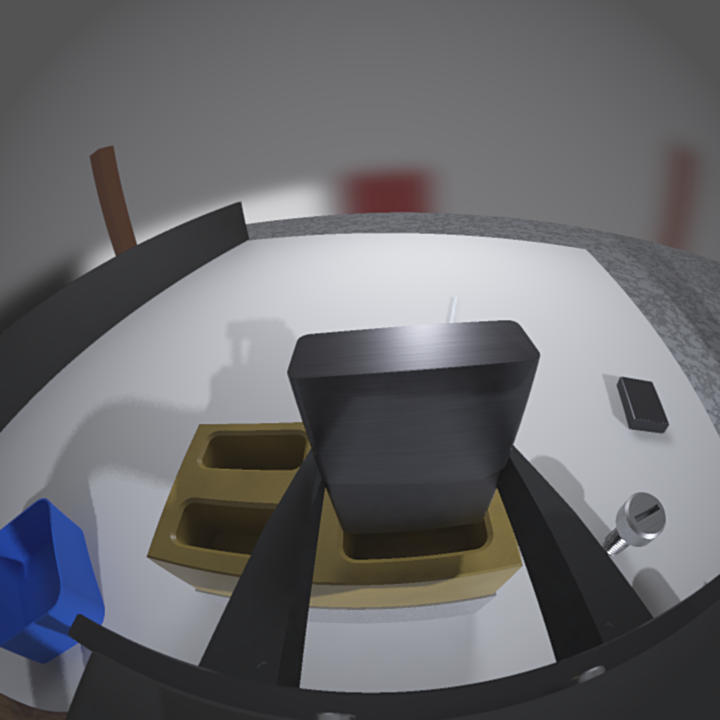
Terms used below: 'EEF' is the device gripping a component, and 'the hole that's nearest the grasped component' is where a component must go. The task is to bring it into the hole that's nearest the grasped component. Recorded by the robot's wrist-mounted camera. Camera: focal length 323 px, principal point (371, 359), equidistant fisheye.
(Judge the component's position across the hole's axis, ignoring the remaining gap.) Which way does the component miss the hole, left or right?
left
